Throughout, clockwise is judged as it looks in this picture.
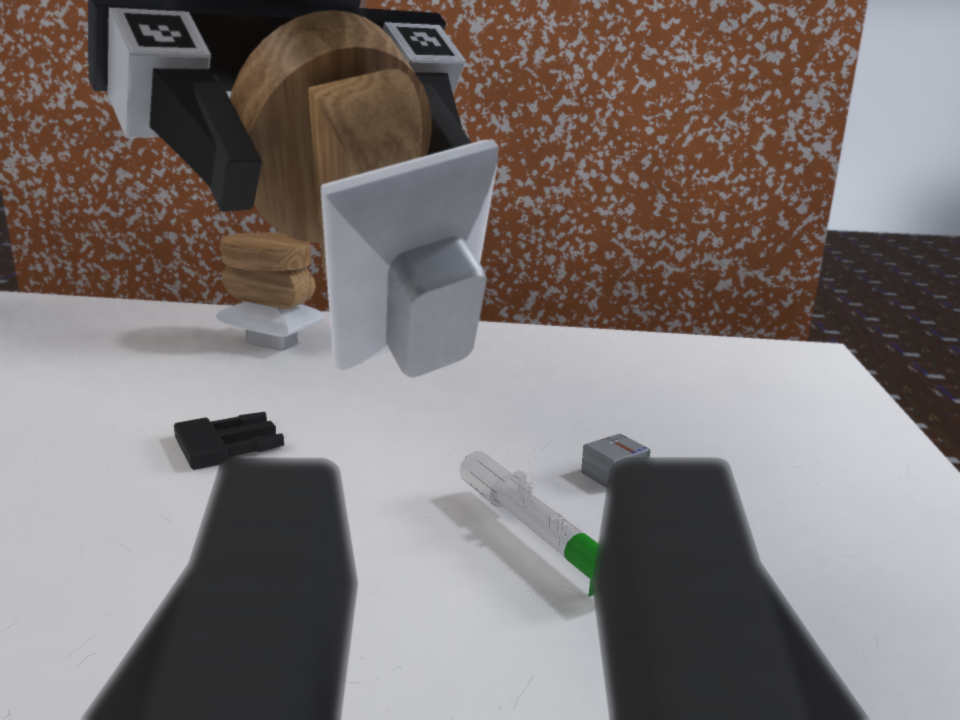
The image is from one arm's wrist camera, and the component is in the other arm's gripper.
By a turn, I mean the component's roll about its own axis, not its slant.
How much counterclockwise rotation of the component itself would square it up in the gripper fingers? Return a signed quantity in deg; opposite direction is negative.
-15

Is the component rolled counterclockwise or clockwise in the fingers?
Counterclockwise
